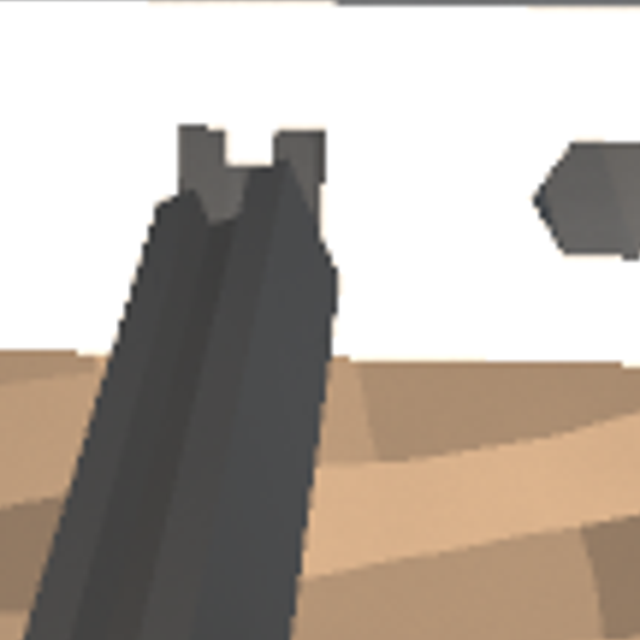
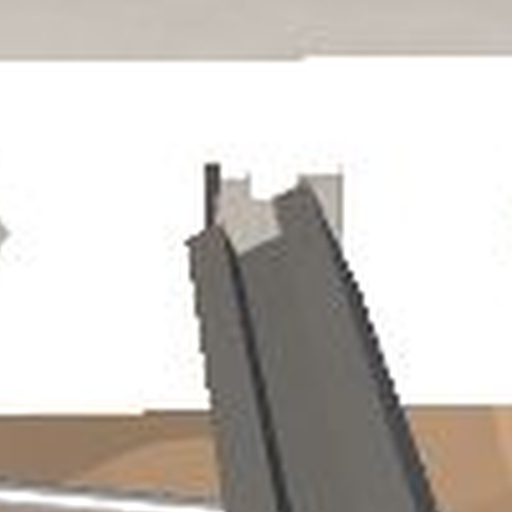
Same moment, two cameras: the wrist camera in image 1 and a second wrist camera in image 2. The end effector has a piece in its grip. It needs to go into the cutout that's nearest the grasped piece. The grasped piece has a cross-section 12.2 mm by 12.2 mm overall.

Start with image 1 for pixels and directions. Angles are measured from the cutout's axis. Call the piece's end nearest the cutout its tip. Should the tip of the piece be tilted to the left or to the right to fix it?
The tip should be tilted to the left.

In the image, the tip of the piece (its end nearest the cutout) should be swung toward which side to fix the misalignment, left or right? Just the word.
left

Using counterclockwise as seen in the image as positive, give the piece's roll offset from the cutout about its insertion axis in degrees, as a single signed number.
24

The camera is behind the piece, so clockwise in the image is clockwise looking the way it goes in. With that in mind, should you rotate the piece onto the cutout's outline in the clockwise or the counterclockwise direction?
Rotate it in the clockwise direction.
